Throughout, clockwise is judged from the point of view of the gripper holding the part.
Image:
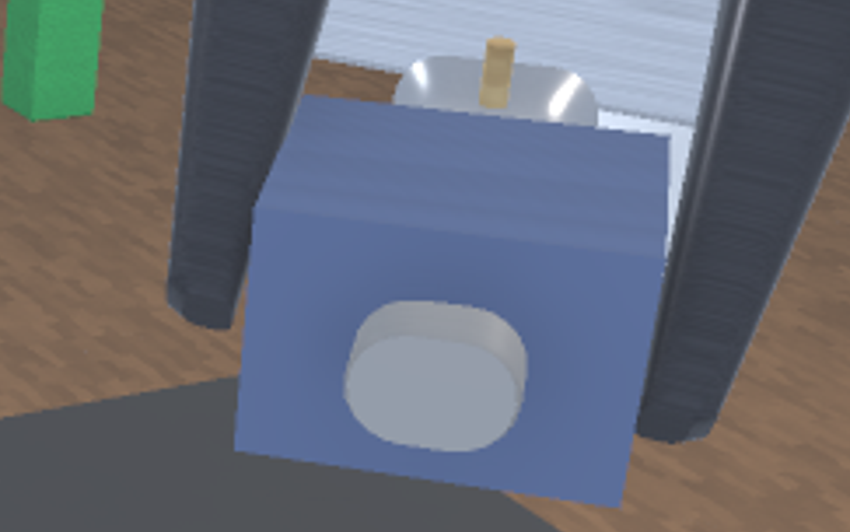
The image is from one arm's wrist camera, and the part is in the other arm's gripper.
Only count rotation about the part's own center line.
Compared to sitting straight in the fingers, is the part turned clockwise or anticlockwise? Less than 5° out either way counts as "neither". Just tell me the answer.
clockwise
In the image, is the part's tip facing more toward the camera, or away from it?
toward
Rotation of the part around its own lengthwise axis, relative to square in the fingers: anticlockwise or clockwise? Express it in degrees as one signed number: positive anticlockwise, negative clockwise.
-7
